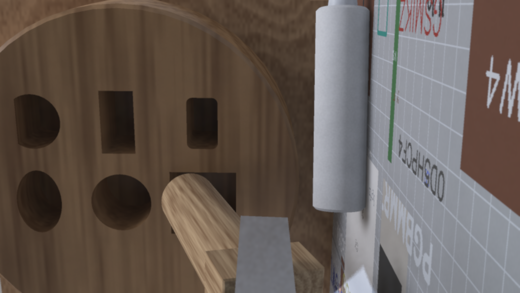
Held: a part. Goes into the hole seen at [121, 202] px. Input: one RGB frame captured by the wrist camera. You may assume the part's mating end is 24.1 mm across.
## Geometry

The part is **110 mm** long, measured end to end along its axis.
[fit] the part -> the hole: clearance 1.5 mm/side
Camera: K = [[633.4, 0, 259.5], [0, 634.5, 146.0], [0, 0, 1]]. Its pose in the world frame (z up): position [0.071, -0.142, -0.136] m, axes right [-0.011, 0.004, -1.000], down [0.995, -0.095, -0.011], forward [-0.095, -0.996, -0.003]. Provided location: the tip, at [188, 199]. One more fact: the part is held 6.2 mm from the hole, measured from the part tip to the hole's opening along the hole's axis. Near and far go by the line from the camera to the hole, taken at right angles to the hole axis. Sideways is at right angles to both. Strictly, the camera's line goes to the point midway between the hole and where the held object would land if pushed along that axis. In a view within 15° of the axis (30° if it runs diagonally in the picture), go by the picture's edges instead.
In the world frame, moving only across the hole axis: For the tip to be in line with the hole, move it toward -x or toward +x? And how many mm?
+x, 4.0 mm

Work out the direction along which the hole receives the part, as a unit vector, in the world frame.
[-0.37, -0.93, 0.00]

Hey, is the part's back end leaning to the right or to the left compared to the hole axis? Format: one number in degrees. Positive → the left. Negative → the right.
-16

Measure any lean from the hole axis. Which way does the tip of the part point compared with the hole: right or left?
Left

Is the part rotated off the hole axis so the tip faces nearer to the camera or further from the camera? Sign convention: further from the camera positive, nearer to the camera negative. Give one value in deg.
10

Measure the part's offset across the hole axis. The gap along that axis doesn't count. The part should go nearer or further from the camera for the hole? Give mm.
Further, 16.5 mm.

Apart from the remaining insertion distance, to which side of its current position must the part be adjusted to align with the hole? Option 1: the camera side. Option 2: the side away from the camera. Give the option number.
2

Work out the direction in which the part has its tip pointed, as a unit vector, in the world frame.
[-0.32, -0.89, 0.32]

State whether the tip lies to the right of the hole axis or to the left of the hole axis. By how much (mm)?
Right, 26.7 mm

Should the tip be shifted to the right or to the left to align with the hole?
Left

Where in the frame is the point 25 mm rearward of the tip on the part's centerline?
[202, 219]

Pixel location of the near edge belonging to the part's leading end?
[198, 174]

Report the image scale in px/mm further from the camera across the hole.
2.0

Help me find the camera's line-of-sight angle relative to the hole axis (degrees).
25°

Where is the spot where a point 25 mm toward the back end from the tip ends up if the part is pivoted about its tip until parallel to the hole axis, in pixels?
[181, 222]

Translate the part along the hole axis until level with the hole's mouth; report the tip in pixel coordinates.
[190, 194]

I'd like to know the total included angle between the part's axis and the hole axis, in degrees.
19°
